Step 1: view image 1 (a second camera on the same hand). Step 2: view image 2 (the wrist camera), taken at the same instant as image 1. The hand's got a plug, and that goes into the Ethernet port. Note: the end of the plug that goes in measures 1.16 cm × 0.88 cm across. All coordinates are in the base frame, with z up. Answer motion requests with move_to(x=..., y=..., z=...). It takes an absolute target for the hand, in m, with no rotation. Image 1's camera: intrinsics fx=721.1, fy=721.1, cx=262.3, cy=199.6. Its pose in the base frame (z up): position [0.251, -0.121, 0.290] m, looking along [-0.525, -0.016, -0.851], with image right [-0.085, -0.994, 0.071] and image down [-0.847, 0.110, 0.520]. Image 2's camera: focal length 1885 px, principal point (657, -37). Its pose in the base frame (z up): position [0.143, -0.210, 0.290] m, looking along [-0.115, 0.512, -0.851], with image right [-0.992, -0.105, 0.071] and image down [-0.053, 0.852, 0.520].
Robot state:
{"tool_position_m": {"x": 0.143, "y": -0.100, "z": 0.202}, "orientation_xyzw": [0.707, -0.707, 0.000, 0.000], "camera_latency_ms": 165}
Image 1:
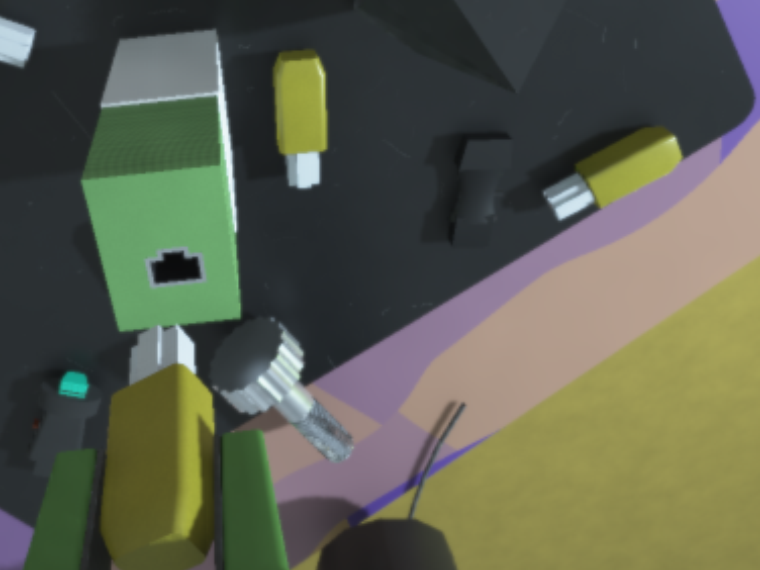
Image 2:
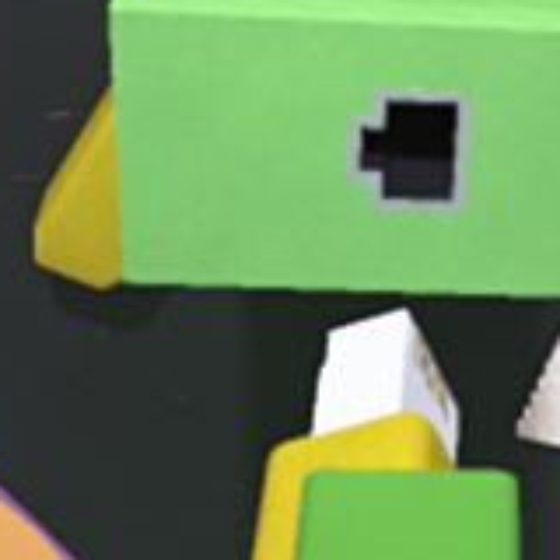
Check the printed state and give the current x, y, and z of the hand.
{"x": 0.143, "y": -0.100, "z": 0.202}

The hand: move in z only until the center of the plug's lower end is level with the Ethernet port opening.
move_to(x=0.143, y=-0.100, z=0.174)

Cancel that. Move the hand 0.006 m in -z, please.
move_to(x=0.143, y=-0.100, z=0.196)

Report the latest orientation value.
[0.707, -0.707, 0.000, 0.000]
